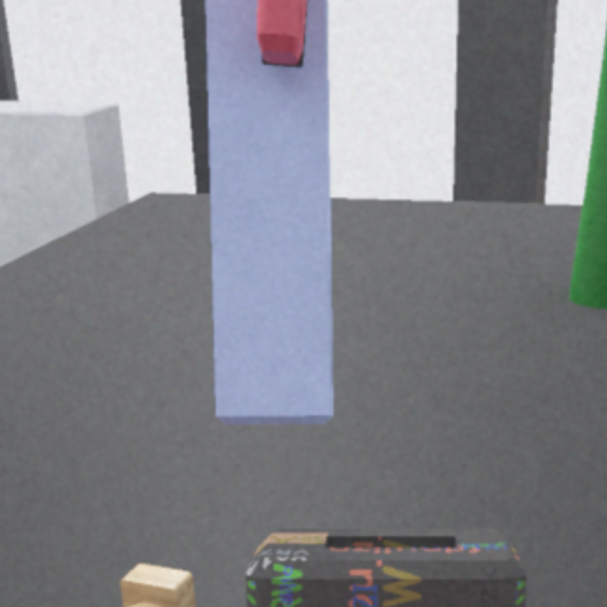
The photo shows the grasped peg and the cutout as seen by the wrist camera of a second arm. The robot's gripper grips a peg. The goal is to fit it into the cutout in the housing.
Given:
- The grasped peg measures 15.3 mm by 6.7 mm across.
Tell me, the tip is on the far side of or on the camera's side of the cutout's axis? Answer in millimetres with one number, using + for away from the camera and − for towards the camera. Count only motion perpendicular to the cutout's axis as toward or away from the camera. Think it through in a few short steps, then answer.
Tip at [275, 423], cutout at [390, 542]
Gap along the axis ≈ 12.2 mm
Pushed straight in, it lands at [277, 511]
Its miss has a component of 32.1 px away from the camera
Scale that way ≈ 1.48 px/mm
Offset = 32.1 / 1.48 = 21.7 mm
Final answer: 21.7

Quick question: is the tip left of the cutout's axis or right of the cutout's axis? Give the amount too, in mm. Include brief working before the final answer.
Tip at [275, 423], cutout at [390, 542]
Gap along the axis ≈ 12.2 mm
Pushed straight in, it lands at [277, 511]
Its miss has a component of 112.1 px left
Scale that way ≈ 7.69 px/mm
Offset = 112.1 / 7.69 = 14.6 mm
Final answer: Left, 14.6 mm

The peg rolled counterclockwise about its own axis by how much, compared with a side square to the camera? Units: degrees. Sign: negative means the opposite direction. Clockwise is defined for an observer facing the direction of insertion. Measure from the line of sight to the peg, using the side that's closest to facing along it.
-7

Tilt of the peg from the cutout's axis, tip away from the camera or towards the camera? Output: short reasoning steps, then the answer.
If it were straight, the peg would be seen about 84° from end-on
It's seen about 90° from end-on
Its back end leans 90 - 84 = 6° away from the camera, so its tip points towards the camera
Final answer: Towards

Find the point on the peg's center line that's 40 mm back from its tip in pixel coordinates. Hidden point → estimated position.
[270, 121]

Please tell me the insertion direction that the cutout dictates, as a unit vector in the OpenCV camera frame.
[0.00, 0.98, 0.21]

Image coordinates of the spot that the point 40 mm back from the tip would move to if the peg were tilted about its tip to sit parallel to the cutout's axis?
[269, 115]
